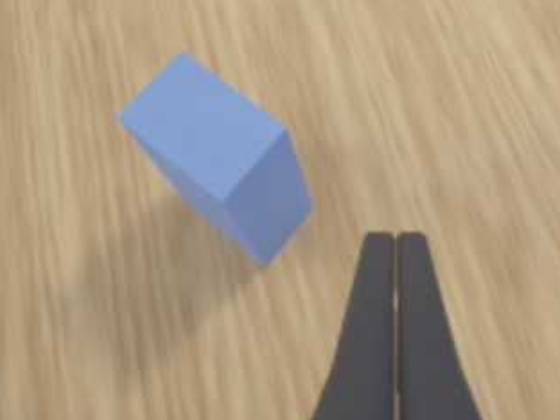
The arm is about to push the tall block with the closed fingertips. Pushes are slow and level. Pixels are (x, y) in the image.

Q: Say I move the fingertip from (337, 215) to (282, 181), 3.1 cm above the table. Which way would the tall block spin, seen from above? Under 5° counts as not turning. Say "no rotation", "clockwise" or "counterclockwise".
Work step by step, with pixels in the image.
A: In the image, it goes mostly left.
The center of mass is at (227, 168). Projected to the push's height, it's at (234, 179).
The push's line passes above the center of mass.
Pushing left, above the center of mass, turns it counterclockwise.
Answer: counterclockwise
